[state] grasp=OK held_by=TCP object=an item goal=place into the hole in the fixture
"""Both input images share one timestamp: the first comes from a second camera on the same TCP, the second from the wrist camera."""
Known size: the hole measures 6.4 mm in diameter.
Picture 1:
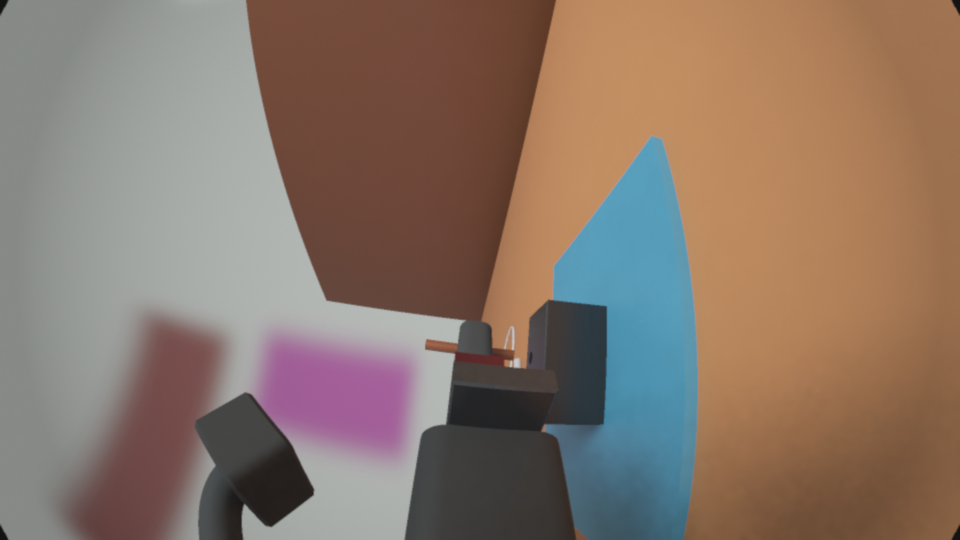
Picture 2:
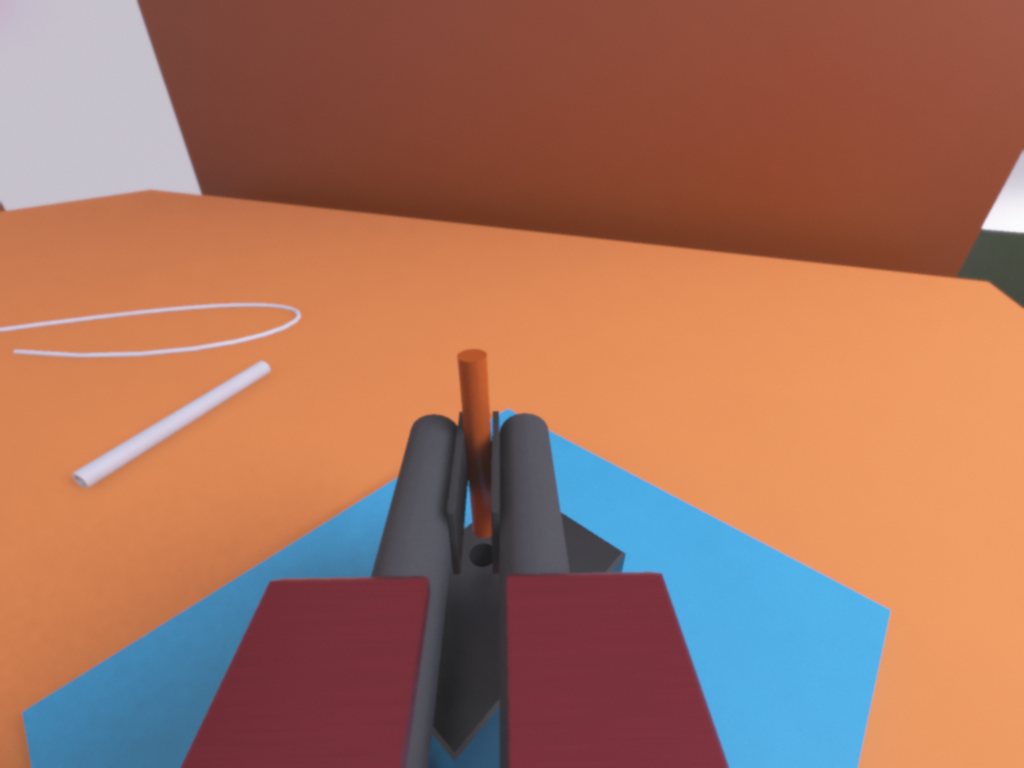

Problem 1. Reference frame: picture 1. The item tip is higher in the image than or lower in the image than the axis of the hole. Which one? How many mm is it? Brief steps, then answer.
Tip at (513, 355), hole at (530, 358)
Gap along the axis ≈ 8.7 mm
Pushed straight in, it lands at (530, 357)
Its miss has a component of 1.2 px up in the image
Scale that way ≈ 2.04 px/mm
Offset = 1.2 / 2.04 = 0.6 mm
Answer: 0.6 mm higher
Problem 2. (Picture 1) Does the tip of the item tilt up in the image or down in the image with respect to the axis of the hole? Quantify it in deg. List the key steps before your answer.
Tip at (513, 355)
30 mm back along its center line: (451, 348)
If it were straight, that would be at (451, 348)
The difference has a component of 0.8 px up in the image
At about 2.08 px/mm, that's 0.8 / 2.08 = 0.4 mm
Its back end leans asin(0.4 / 30) = 1° that way, so its tip points down in the image
Answer: 1 degree down
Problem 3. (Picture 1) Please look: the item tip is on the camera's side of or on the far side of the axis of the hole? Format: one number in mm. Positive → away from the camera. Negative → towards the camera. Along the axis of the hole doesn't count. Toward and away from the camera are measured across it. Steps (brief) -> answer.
Picture 1: tip at (513, 355), hole at (530, 358)
Picture 2: tip at (484, 528), hole at (482, 554)
Let g be the gap along the axis, d the offset away from picture 1's camera, and s the offset downward in picture 1
s ≈ -0.6 mm
In picture 1 it looks 8.4 mm out along the axis: 0.97 g + 0.23 d = 8.4
In picture 2 it looks 0.6 mm across the axis (right is positive): -0.57 d - 0.82 s = 0.6
Solving: g = 8.7 mm, d = -0.2 mm
Answer: -0.2
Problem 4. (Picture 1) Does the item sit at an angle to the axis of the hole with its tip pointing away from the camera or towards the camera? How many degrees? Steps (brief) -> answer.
If it were straight, the item would be seen about 80° from end-on
It's seen about 83° from end-on
Its back end leans 83 - 80 = 3° away from the camera, so its tip points towards the camera
Answer: 3 degrees towards
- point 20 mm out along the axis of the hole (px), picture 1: (489, 354)
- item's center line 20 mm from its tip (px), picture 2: (479, 456)
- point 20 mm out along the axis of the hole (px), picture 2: (479, 492)
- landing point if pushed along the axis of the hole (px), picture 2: (485, 554)
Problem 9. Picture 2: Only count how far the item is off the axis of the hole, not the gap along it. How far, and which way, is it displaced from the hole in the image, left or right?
0.6 mm right
